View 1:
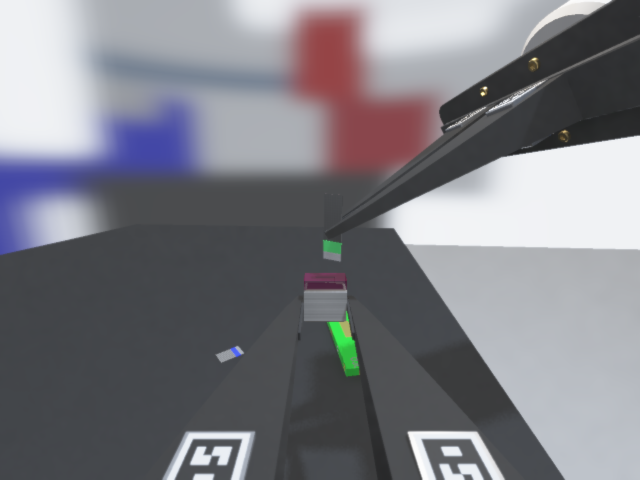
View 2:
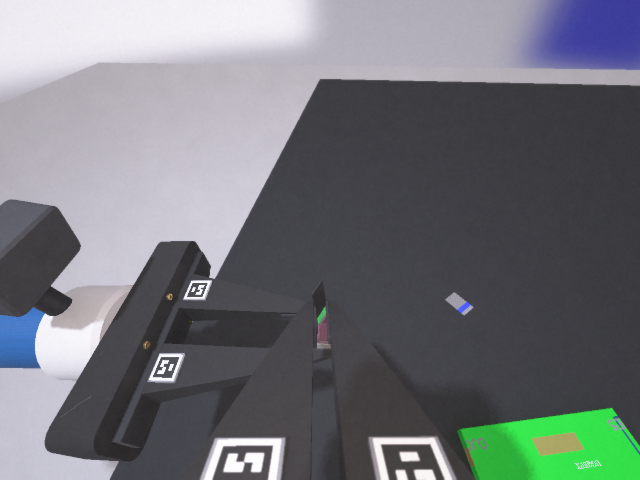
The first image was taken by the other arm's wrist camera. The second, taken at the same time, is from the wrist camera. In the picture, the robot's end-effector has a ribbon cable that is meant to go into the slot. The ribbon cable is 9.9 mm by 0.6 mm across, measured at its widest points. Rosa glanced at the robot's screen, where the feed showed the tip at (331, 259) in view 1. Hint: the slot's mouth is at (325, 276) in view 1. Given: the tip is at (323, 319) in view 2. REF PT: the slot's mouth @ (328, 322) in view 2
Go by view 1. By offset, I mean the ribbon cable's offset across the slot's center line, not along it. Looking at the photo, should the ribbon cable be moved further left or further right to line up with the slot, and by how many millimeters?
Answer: Further left, 3.5 mm
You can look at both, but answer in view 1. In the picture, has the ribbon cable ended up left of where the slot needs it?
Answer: No
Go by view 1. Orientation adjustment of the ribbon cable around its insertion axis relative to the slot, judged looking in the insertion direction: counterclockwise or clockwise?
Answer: counterclockwise
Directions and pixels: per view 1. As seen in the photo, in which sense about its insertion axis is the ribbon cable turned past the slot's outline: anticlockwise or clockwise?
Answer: clockwise
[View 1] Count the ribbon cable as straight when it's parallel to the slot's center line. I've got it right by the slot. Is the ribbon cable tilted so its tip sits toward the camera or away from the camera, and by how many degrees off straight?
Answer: Tip away from the camera, 6°
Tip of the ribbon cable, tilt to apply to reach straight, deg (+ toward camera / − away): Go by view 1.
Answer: 6°
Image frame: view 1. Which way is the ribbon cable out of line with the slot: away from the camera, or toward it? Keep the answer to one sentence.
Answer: It is out of line toward the camera.
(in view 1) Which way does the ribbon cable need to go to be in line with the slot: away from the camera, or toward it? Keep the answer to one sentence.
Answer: It needs to go away from the camera.
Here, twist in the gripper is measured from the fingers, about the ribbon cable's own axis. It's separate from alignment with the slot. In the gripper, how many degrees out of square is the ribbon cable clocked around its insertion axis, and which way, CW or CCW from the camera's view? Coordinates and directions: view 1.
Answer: 32° CW
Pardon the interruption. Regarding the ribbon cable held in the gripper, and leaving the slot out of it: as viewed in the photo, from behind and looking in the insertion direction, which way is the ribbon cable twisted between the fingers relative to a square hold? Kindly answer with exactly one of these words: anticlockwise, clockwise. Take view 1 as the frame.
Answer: clockwise
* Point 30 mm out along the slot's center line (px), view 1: (325, 222)
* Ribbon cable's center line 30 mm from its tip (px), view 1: (333, 202)
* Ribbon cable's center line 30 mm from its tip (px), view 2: (318, 291)
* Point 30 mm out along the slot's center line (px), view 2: (330, 296)
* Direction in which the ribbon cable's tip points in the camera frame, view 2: [0.10, 0.68, 0.72]
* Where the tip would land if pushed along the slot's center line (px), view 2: (323, 327)
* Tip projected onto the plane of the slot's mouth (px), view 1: (331, 278)
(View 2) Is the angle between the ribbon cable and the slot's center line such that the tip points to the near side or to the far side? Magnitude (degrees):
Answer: 0°
